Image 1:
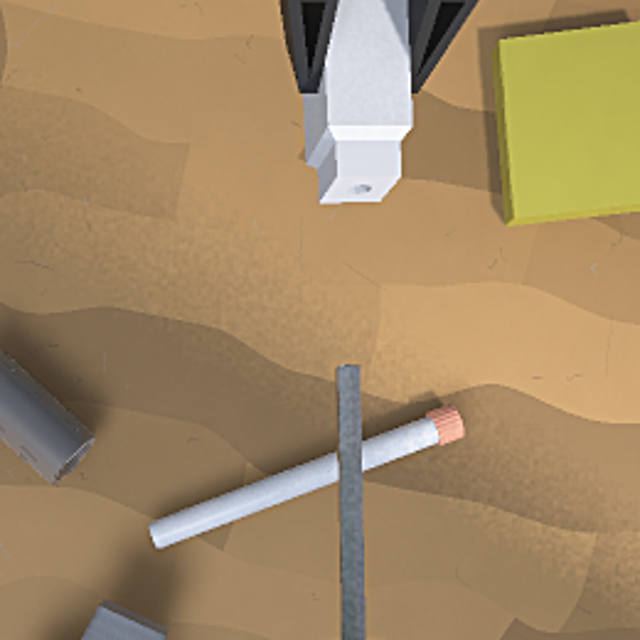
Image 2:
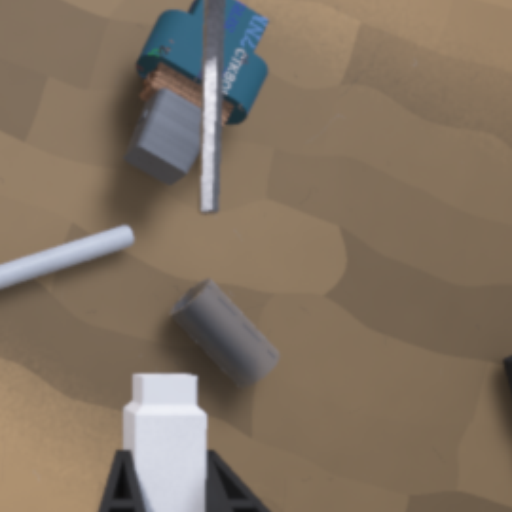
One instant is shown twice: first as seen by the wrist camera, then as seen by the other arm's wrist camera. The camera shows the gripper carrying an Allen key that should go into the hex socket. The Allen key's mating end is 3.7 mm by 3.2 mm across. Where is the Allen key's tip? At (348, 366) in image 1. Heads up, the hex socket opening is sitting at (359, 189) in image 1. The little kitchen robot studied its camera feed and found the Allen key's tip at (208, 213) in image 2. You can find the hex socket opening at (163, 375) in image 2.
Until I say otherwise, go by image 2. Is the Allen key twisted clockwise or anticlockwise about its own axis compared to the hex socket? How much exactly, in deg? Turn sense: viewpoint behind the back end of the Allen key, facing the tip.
Can't tell exactly from this view: somewhere between 5° clockwise and 33° anticlockwise. I'd look again from closer, or from another side.
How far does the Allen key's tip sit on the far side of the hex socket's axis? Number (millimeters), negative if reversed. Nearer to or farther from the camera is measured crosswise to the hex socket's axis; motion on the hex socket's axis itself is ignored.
-6.9
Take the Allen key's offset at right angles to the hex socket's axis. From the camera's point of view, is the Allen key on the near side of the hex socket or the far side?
The near side.
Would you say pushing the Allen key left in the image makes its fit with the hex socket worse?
No
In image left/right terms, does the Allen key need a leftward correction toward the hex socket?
Yes
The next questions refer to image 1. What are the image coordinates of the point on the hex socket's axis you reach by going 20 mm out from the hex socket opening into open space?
(364, 317)
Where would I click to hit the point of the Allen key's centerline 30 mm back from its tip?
(352, 571)
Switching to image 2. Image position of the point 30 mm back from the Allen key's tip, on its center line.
(213, 41)
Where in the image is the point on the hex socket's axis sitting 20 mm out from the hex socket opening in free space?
(165, 270)
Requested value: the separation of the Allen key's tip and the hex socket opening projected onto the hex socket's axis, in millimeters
29.2 mm
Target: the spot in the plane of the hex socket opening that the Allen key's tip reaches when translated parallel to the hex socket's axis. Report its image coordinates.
(205, 377)
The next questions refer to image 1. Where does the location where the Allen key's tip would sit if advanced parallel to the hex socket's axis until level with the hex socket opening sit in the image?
(339, 167)
